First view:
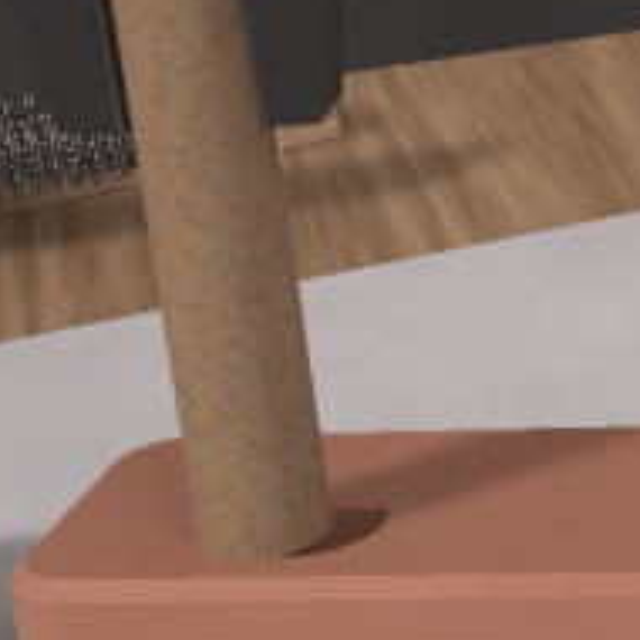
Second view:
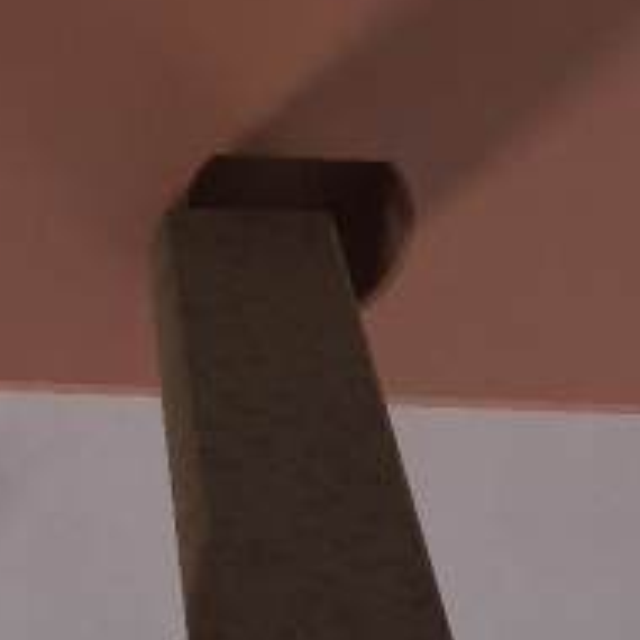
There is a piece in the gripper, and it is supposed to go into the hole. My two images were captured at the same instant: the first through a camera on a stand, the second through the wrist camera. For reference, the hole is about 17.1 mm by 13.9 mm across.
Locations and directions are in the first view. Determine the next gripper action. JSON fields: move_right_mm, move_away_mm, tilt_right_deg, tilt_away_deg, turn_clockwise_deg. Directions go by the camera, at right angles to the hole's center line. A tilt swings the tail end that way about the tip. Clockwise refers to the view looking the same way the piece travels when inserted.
{"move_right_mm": 4.7, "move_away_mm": 1.2, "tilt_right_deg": 1, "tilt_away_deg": 3, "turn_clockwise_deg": 1}
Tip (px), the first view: (265, 530)
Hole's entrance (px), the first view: (308, 523)
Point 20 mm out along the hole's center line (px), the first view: (285, 357)
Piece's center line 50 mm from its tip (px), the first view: (201, 109)
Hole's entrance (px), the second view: (296, 225)
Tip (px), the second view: (243, 259)
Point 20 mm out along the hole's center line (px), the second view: (329, 347)
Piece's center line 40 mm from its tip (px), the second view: (305, 576)
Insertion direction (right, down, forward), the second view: [0.02, -0.26, 0.96]
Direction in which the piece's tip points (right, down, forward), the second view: [0.01, -0.31, 0.95]
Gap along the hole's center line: 0.5 mm
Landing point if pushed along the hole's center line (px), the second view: (243, 256)
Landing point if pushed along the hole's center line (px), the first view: (266, 534)
